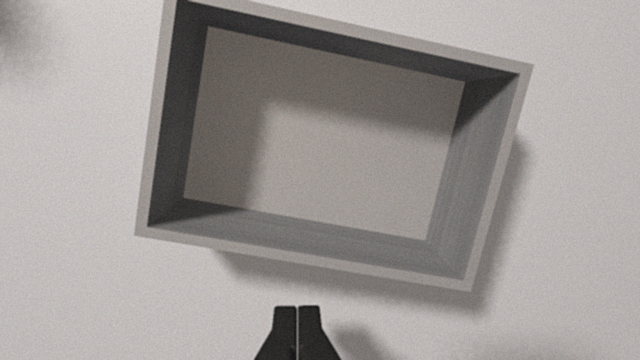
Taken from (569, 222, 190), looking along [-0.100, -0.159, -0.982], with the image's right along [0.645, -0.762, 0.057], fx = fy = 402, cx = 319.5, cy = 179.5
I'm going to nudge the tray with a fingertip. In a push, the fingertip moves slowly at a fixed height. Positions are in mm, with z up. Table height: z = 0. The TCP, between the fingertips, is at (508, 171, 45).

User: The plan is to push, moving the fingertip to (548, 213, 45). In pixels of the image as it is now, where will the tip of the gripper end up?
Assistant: (277, 167)

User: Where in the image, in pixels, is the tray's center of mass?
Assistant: (325, 143)

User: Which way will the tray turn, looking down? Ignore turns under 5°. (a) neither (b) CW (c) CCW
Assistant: b
